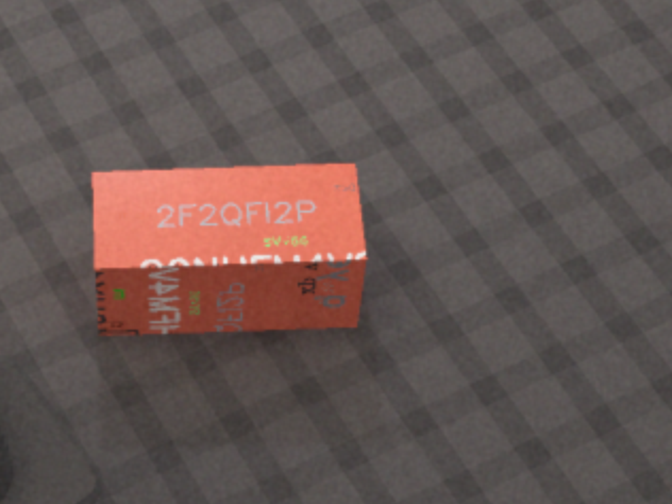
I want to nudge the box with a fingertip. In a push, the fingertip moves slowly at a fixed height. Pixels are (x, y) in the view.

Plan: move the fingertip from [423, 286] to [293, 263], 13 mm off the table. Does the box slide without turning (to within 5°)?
Yes.
